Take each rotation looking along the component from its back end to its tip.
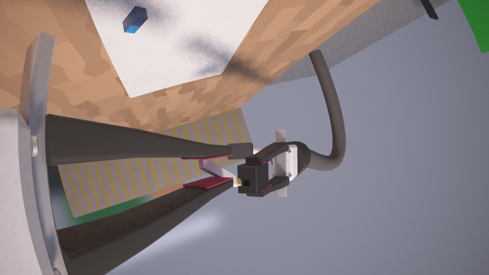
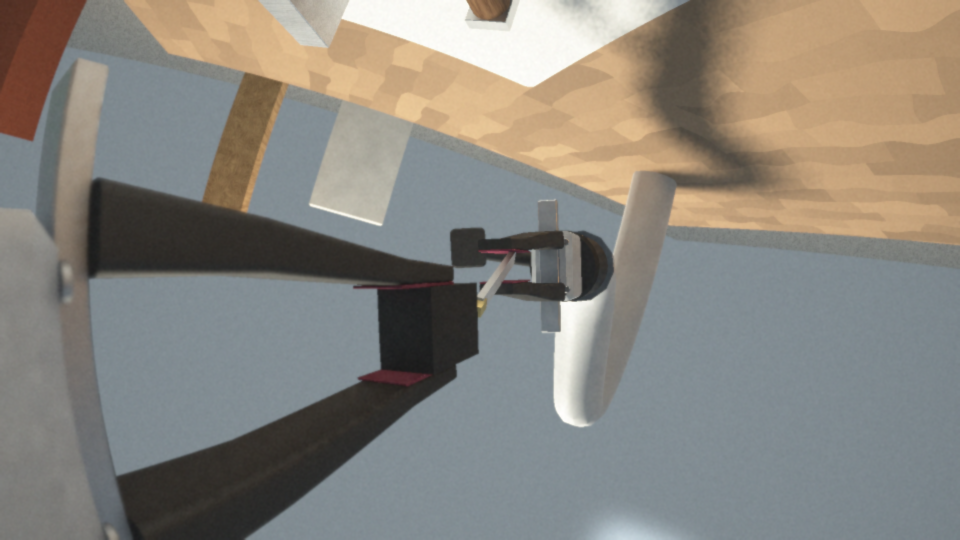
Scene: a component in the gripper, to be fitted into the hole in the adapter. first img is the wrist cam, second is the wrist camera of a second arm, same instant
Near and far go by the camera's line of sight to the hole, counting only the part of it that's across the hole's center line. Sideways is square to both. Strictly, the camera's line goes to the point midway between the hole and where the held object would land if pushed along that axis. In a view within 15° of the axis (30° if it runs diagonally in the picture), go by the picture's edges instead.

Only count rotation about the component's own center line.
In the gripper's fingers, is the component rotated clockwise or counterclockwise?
counterclockwise
